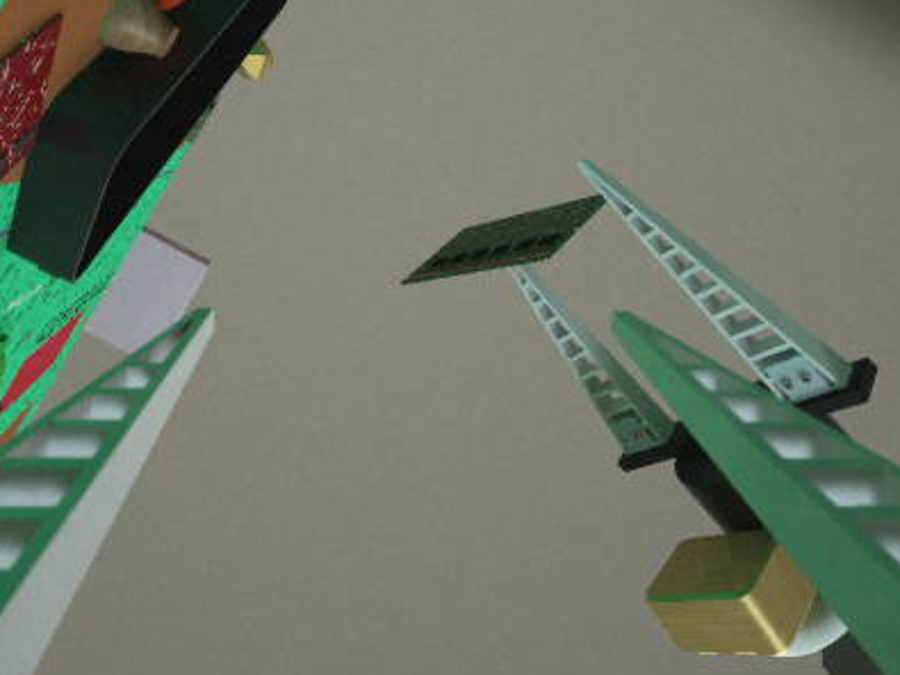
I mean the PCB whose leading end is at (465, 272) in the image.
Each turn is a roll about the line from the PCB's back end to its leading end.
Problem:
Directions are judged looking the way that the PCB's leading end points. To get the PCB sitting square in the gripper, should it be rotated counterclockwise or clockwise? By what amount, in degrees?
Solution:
clockwise, 16.4°

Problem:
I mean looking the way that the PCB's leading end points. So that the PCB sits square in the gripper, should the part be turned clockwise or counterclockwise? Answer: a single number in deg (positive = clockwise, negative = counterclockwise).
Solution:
+16.4

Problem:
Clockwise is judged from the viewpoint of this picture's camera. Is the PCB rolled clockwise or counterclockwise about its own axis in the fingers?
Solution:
clockwise

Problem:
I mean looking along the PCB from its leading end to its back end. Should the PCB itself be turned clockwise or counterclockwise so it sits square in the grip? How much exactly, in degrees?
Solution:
counterclockwise, 16.4°
